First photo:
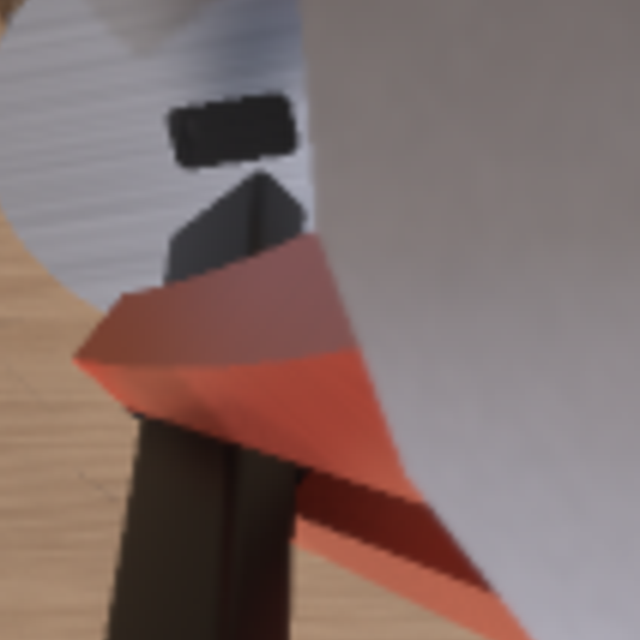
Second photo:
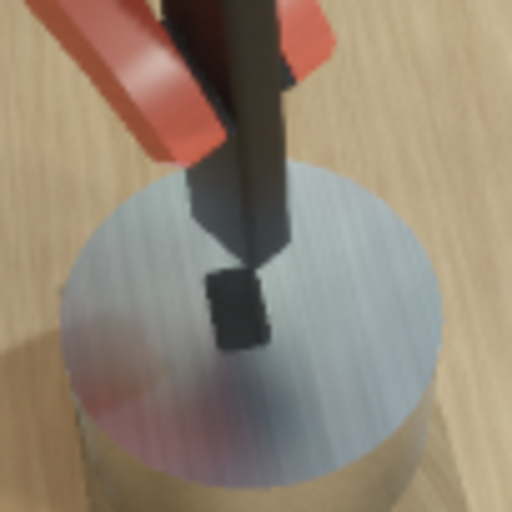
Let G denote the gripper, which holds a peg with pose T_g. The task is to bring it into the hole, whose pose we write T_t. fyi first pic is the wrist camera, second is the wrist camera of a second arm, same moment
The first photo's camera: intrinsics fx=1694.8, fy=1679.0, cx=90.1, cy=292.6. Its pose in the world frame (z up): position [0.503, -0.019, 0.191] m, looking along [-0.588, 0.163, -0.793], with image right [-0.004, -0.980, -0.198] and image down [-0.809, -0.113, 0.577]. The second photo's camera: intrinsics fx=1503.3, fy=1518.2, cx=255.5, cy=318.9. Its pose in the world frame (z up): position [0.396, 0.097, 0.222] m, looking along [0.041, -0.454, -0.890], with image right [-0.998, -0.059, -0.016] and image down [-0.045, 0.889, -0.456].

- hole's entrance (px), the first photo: (232, 131)
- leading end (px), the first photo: (237, 228)
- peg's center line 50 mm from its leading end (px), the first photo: (203, 562)
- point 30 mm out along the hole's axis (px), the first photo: (213, 284)
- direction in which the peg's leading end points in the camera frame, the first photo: [0.12, -0.55, 0.82]
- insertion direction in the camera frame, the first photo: [0.13, -0.57, 0.81]
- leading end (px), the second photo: (240, 227)
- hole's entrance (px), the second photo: (237, 308)
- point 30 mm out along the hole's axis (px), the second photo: (228, 183)
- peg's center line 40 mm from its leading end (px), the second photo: (219, 19)
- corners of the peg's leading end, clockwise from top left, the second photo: (186, 213), (228, 182), (295, 240), (253, 274)
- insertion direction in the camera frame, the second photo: [0.03, 0.52, 0.86]
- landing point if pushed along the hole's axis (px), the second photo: (245, 298)
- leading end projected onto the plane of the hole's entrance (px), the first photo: (247, 141)
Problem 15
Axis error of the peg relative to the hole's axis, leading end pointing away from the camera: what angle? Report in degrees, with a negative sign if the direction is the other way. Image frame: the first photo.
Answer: +1.2
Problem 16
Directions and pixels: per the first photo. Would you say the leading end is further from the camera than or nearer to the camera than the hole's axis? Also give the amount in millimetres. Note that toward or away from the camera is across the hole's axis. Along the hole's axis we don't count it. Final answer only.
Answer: further, 1 mm
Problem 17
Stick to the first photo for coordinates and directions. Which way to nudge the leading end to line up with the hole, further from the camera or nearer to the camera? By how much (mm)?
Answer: nearer, 1 mm
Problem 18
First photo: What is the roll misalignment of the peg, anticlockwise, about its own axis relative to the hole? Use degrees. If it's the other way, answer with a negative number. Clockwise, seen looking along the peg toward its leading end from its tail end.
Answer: +31.6
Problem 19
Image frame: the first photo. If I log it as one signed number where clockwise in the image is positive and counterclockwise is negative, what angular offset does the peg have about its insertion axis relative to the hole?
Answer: -31.6°
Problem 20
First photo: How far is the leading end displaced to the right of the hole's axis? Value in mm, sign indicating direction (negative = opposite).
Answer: +2
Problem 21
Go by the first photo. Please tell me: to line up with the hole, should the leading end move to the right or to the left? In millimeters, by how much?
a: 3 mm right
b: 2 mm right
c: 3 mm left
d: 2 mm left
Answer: d
